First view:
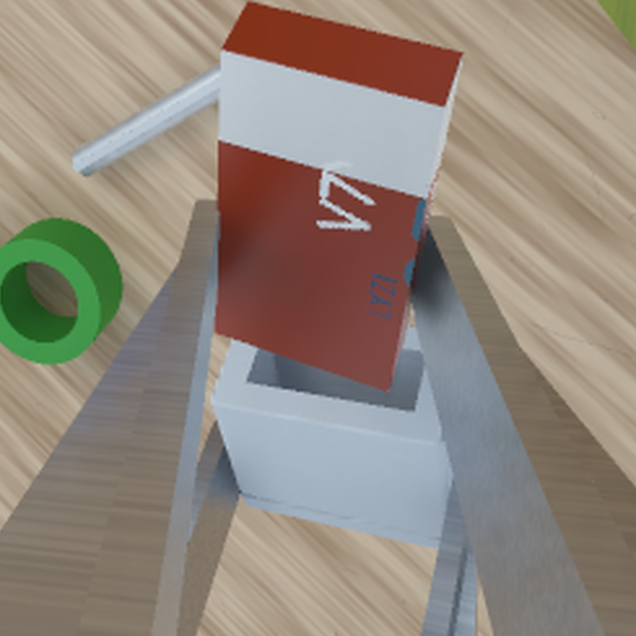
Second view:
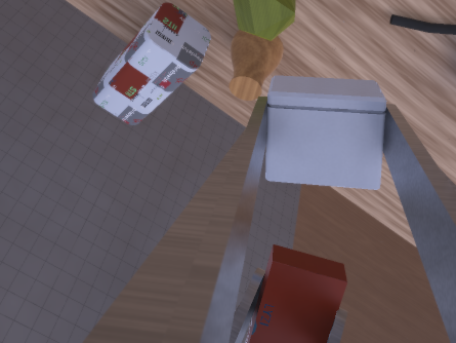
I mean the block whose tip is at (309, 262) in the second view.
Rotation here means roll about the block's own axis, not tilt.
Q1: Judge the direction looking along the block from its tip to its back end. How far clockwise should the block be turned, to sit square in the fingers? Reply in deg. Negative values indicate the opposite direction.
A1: 16.4
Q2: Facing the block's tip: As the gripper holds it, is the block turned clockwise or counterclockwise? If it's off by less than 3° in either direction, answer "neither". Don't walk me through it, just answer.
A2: Counterclockwise
